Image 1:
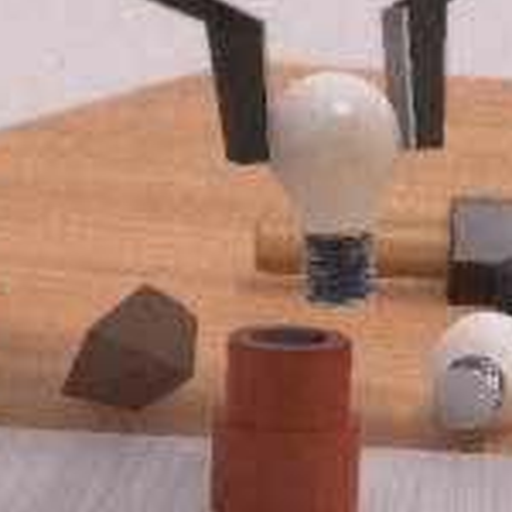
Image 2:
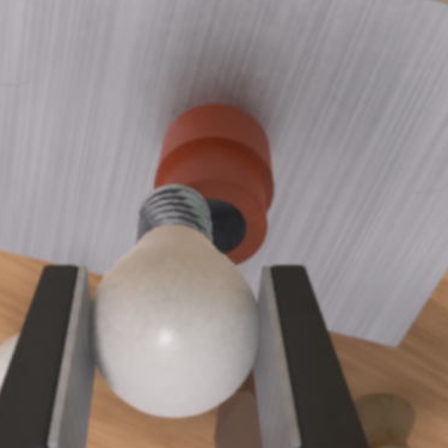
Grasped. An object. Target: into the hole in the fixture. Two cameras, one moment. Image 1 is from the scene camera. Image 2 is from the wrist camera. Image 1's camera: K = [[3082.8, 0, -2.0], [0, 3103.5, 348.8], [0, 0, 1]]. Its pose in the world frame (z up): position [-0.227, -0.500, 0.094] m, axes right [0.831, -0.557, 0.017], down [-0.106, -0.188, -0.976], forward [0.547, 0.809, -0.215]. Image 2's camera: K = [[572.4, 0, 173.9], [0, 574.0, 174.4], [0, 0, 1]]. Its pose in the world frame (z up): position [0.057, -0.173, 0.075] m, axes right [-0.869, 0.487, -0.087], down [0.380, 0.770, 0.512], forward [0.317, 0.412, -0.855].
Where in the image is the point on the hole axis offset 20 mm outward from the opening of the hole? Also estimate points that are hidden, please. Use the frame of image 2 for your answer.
(207, 304)
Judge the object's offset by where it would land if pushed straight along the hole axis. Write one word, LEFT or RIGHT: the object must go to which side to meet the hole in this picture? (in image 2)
RIGHT
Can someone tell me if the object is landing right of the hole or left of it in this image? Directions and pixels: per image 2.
It's landing left of it.
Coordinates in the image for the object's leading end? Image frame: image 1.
(339, 299)
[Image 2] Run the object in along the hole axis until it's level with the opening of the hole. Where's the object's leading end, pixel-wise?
(178, 188)
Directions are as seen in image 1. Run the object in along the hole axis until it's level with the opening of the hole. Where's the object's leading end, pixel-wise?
(337, 348)
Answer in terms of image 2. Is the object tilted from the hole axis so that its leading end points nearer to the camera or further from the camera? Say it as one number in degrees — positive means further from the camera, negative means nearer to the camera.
1
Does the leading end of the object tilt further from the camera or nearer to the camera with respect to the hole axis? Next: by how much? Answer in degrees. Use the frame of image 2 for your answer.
further, 1 deg
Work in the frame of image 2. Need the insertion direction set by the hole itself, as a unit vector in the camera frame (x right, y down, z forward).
[0.09, -0.51, 0.85]
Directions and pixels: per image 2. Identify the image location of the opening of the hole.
(211, 228)
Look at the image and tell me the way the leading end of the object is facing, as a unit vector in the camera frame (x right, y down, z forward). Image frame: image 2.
[0.00, -0.50, 0.87]
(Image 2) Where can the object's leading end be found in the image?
(174, 213)
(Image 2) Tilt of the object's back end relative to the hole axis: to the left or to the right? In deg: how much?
right, 5 deg
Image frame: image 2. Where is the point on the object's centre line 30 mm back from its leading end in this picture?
(174, 351)
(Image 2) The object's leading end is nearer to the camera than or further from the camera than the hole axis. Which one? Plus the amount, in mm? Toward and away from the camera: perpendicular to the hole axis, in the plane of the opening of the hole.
nearer, 8.0 mm
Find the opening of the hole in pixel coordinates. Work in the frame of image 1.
(290, 337)
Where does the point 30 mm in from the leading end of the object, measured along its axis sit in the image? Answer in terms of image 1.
(331, 114)
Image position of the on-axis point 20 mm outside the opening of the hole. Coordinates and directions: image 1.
(294, 215)
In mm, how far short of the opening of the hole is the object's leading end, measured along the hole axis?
7.9 mm
